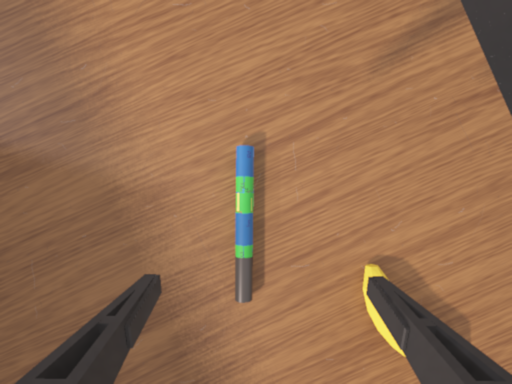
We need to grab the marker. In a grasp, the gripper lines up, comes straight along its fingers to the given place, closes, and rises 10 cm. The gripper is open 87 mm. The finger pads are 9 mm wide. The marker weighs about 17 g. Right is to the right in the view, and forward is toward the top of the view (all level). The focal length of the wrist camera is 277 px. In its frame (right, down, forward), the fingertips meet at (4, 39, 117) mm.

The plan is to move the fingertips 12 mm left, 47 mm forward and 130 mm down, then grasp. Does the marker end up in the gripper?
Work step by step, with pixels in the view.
Open fingertips: (195, 181) and (293, 182)
Their height above the table: 15 mm
Way in: clear.
The fingers overlap it by 2 mm from their tips.
They meet a corner or a slope.
That's too steep for friction to hold.
Answer: No.
